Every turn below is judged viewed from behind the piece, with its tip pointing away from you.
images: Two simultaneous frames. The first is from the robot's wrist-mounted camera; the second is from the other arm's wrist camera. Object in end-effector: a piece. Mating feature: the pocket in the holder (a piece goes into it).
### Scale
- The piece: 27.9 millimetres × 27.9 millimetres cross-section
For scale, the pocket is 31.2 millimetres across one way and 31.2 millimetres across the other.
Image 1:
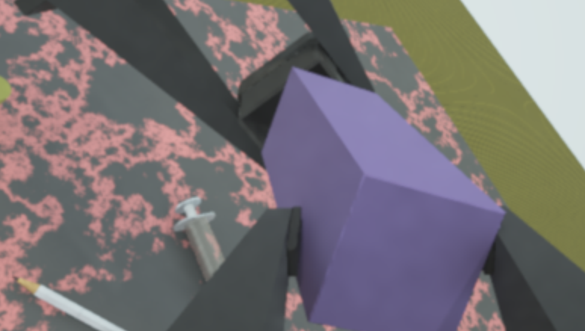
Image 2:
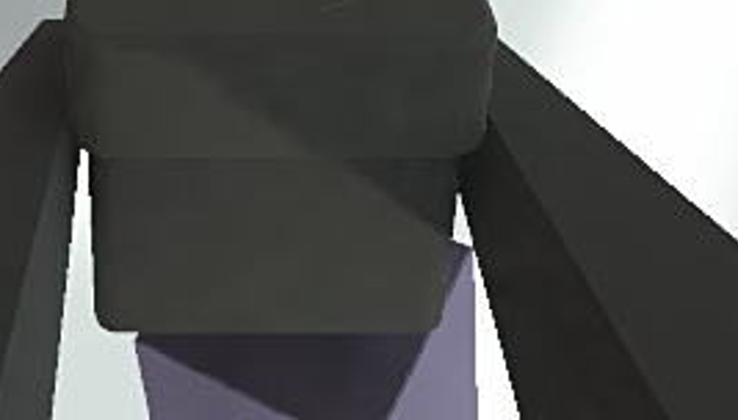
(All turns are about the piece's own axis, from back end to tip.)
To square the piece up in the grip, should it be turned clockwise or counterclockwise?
counterclockwise
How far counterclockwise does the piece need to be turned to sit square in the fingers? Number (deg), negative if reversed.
21.0
